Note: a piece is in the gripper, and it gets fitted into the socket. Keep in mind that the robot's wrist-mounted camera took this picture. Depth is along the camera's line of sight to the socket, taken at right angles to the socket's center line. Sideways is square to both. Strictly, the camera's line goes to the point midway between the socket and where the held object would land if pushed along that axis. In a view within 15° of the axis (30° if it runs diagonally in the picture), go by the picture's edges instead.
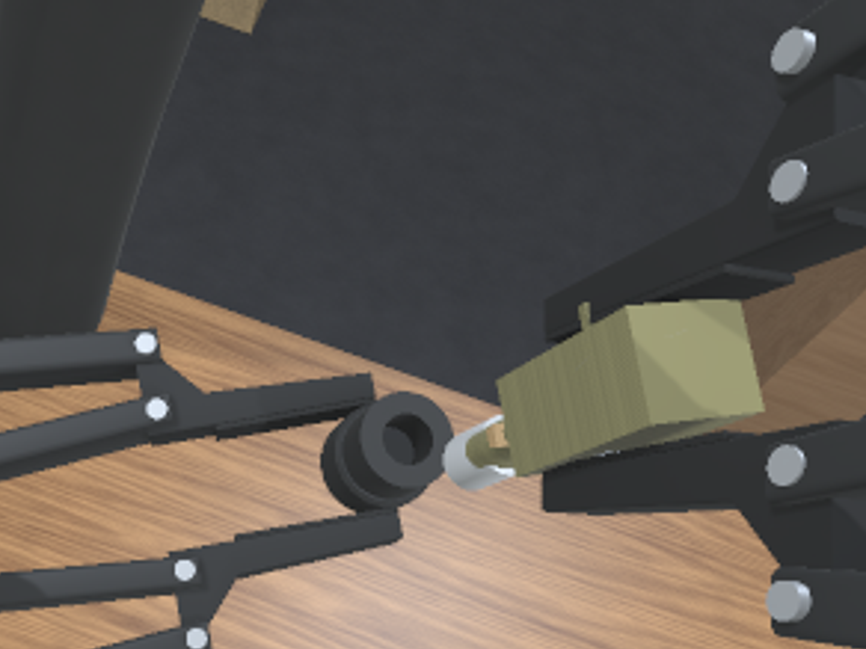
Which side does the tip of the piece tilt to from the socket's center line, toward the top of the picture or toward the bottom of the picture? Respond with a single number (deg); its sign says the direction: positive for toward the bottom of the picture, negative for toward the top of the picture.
-2
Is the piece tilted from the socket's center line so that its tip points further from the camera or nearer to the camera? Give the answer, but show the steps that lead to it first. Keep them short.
Tip at (468, 462)
50 mm back along its center line: (648, 381)
If it were straight, that would be at (624, 378)
The difference has a component of 19.5 px further from the camera
At about 6.25 px/mm, that's 19.5 / 6.25 = 3.1 mm
Its rear end leans asin(3.1 / 50) = 4° that way, so its tip points nearer to the camera
=> Nearer
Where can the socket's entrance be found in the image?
(407, 439)
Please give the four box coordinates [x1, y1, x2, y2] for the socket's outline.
[382, 413, 433, 465]
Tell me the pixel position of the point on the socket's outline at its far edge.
(428, 426)
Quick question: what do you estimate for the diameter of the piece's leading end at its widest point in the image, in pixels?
55
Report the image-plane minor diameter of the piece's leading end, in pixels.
48
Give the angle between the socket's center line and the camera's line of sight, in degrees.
26
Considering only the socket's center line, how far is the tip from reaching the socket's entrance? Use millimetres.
23.0 mm
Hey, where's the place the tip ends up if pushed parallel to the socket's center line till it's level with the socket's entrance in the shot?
(420, 488)
